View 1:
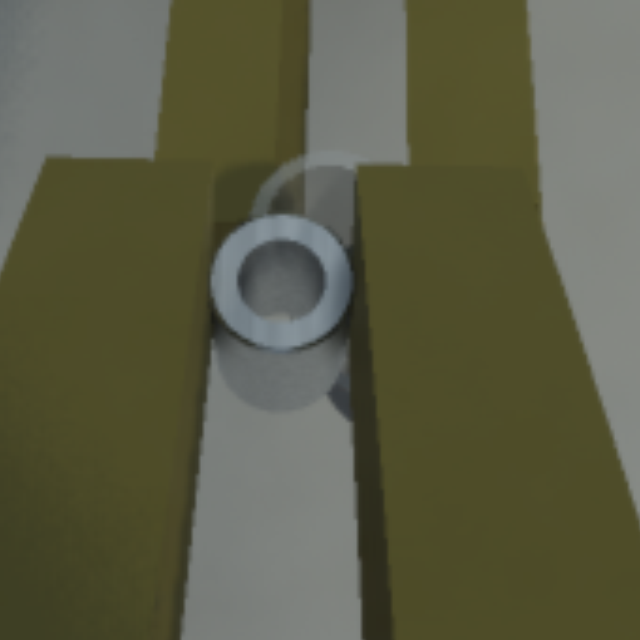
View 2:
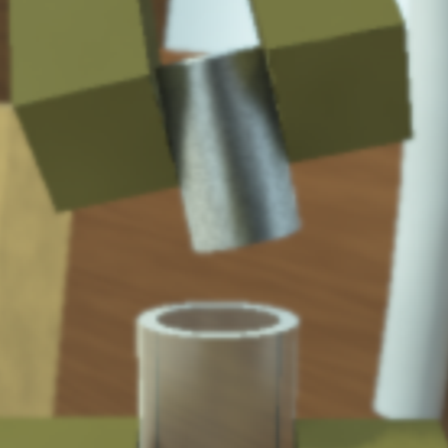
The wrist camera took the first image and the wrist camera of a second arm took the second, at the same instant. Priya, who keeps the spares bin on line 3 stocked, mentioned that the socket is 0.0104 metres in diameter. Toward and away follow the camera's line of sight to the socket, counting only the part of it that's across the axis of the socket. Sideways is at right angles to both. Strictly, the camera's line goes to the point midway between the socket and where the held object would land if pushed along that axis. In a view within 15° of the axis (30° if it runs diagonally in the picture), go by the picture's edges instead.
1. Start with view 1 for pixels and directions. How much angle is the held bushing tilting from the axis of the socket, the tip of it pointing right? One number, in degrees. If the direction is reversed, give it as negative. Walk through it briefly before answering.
Tip at (279, 350)
10 mm back along its center line: (280, 312)
If it were straight, that would be at (251, 310)
The difference has a component of 24.6 px right
At about 13.83 px/mm, that's 24.6 / 13.83 = 1.8 mm
Its rear end leans asin(1.8 / 10) = 10° that way, so its tip points left
=> -10
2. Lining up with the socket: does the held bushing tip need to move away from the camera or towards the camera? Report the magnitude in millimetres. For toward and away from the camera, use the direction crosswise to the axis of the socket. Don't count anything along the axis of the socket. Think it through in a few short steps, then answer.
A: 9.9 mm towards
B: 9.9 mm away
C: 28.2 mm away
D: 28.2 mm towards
View 1: tip at (279, 350), socket at (324, 221)
View 2: tip at (247, 237), socket at (218, 319)
Let g be the gap along the axis, d the offset away from view 1's camera, and s the offset to the right in view 1
s ≈ -8.4 mm
In view 1 it looks -7.7 mm out along the axis: 0.41 g + 0.91 d + 0.08 s = -7.7
In view 2 it looks 7.5 mm out along the axis: 0.98 g - 0.19 d - 0.1 s = 7.5
Solving: g = 4.9 mm, d = -9.9 mm
=> B
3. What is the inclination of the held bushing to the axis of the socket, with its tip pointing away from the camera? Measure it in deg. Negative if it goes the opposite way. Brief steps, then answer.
Tip at (279, 350)
10 mm back along its center line: (280, 312)
If it were straight, that would be at (251, 310)
The difference has a component of 14.7 px towards the camera
At about 12.77 px/mm, that's 14.7 / 12.77 = 1.2 mm
Its rear end leans asin(1.2 / 10) = 7° that way, so its tip points away from the camera
=> +7
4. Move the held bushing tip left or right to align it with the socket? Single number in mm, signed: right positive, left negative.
+8.4
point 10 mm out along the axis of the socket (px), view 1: (302, 173)
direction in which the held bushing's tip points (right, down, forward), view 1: [0.02, 0.42, 0.91]
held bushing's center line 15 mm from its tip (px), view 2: (213, 78)
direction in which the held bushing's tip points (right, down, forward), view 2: [0.21, 0.94, 0.26]
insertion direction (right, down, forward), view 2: [0.00, 0.96, 0.29]
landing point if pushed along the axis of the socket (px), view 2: (246, 289)
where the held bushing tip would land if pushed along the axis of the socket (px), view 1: (292, 367)
